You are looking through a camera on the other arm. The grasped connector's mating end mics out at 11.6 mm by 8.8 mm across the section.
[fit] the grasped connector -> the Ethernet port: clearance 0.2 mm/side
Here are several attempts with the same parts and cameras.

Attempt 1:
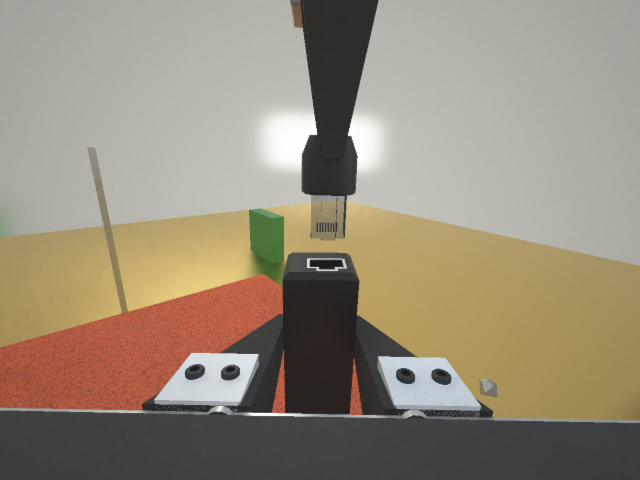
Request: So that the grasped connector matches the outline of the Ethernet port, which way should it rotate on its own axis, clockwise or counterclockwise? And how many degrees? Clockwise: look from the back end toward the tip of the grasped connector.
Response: 0 deg

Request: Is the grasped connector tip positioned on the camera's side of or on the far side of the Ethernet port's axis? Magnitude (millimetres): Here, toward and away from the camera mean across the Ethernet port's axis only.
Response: 0 mm
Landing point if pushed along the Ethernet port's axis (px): (326, 263)
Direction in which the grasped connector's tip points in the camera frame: [-0.02, 0.95, 0.31]

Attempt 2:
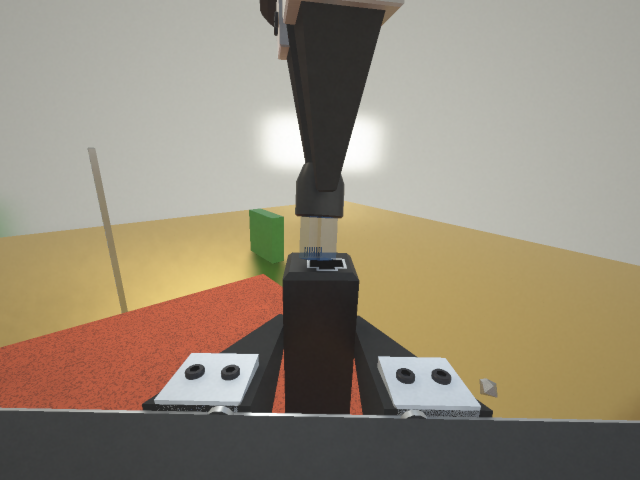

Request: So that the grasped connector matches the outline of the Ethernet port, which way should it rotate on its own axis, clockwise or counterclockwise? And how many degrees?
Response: Clockwise, 30 deg

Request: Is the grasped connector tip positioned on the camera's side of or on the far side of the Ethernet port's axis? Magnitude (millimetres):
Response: 0 mm
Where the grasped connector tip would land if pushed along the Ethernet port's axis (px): (317, 263)
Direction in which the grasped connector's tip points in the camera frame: [-0.04, 1.00, 0.04]

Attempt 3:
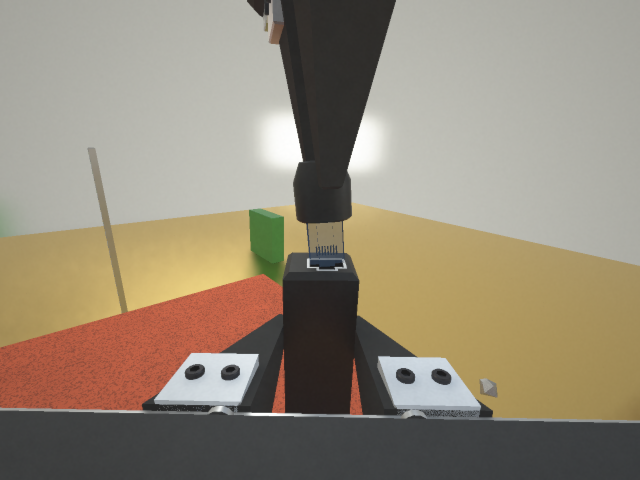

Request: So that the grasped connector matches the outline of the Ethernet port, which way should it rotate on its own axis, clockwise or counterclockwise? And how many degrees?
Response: Counterclockwise, 2 deg

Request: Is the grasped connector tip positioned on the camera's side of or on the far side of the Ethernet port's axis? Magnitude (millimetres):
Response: Camera's side, 4 mm
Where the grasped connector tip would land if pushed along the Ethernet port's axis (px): (326, 268)
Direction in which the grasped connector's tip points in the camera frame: [0.07, 0.94, 0.34]
